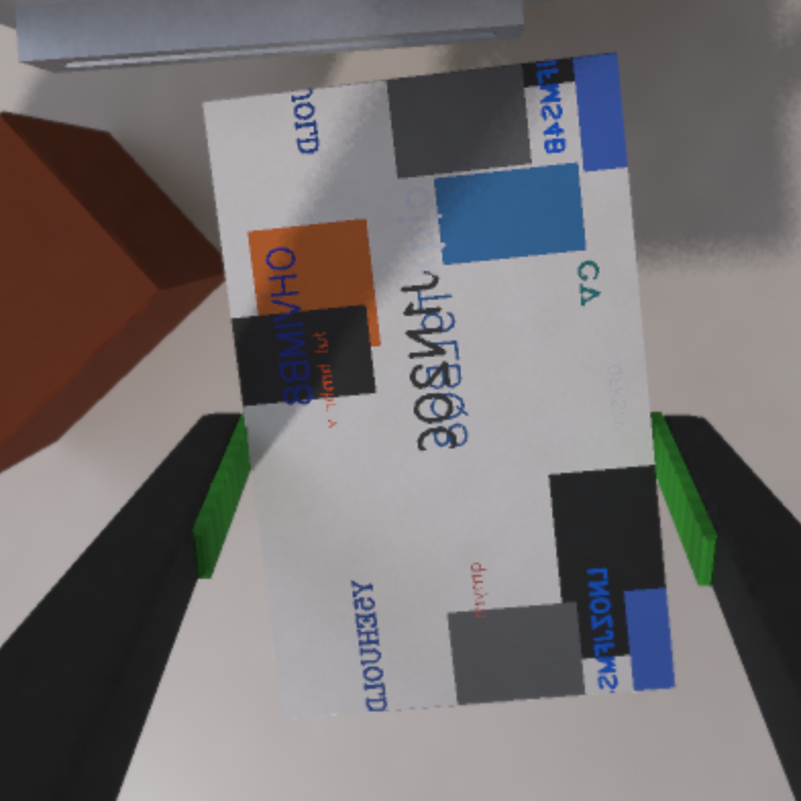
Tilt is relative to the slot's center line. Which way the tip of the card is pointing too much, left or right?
It points too much to the left.
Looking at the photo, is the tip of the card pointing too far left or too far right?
It's pointing too far left.
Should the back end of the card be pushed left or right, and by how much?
Left, 3.5°
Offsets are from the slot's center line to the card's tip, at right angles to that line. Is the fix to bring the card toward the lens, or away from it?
Toward the lens, 2 mm.
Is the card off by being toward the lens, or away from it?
Away from the lens, 2 mm.
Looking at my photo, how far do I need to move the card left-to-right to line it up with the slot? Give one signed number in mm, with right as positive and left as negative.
-17 mm
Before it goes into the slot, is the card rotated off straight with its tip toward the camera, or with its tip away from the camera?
It's rotated with its tip toward the camera.
